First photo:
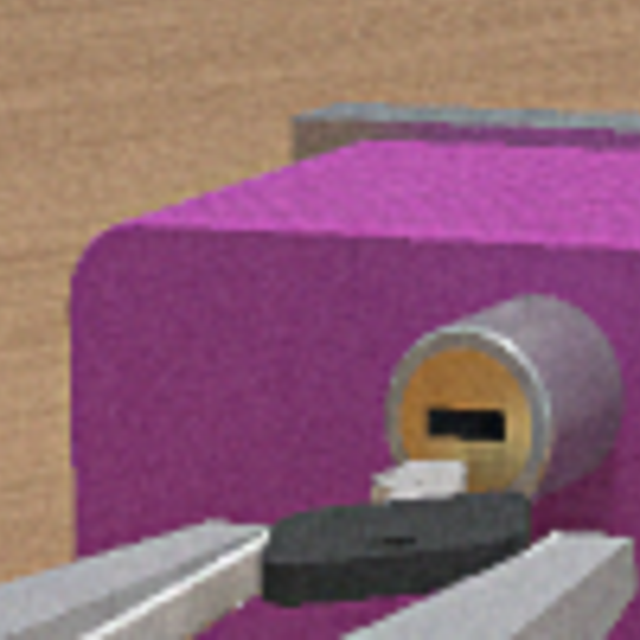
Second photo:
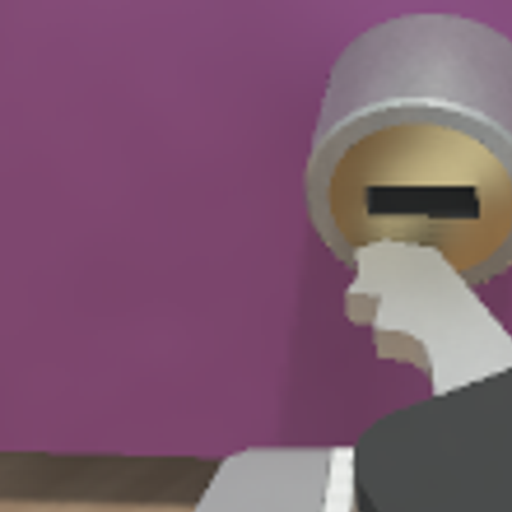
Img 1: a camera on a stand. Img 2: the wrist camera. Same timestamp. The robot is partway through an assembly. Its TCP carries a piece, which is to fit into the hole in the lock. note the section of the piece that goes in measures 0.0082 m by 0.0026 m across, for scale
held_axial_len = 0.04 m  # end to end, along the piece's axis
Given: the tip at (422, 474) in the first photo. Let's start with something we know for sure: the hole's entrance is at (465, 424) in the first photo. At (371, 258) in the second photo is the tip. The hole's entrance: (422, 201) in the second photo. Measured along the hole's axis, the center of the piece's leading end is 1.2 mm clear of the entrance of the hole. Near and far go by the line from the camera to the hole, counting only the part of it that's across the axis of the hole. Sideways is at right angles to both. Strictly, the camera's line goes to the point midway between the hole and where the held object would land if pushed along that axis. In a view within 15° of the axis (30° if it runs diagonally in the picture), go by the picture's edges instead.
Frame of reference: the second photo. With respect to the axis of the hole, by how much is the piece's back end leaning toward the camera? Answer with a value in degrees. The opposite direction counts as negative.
9

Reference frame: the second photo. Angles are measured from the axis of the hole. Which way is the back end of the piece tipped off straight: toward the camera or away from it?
The back end is tipped toward the camera.

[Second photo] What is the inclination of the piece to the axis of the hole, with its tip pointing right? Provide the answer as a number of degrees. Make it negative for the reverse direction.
-29

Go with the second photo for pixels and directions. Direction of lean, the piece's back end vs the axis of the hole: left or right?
right

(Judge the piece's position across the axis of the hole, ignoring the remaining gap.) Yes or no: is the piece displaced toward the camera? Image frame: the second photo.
No

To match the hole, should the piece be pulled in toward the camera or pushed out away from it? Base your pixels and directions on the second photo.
Pulled in
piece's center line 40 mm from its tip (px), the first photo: (388, 574)
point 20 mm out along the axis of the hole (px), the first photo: (336, 482)
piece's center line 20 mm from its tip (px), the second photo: (489, 412)
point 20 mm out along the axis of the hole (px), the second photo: (394, 383)
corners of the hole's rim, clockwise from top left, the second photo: (365, 184), (477, 186), (479, 218), (367, 216)
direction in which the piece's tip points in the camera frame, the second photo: [-0.43, -0.37, 0.83]
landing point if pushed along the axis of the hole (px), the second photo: (373, 248)
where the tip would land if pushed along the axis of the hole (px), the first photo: (430, 471)

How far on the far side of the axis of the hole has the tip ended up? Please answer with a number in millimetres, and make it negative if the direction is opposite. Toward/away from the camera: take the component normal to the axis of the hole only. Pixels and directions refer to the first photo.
5

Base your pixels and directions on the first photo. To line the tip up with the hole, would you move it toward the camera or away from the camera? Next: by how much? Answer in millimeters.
toward, 5 mm

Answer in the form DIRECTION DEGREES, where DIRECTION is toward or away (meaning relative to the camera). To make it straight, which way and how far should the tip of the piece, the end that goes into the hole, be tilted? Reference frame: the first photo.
toward 29

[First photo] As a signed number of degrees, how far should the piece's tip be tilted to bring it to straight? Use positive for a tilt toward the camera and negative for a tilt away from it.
+29°
